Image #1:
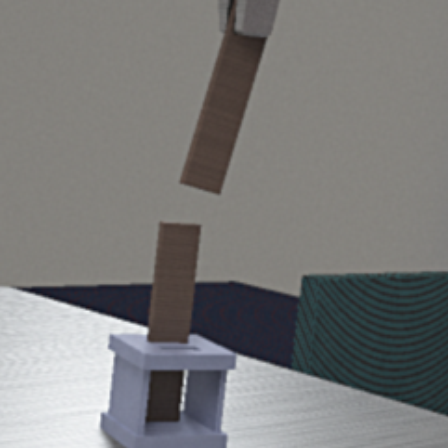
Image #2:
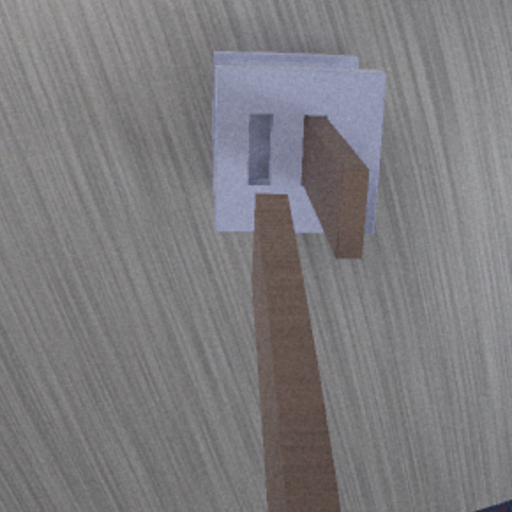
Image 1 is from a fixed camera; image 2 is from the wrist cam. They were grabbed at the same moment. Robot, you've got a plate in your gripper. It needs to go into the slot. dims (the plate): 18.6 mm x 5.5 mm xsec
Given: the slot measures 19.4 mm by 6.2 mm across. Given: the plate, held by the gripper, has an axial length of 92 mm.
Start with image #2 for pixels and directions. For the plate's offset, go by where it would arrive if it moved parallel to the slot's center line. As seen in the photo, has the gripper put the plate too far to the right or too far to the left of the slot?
It has put it too far to the left.
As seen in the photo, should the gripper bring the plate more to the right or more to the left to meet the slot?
It should bring it more to the right.
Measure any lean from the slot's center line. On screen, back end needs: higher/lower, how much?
Higher, 11°
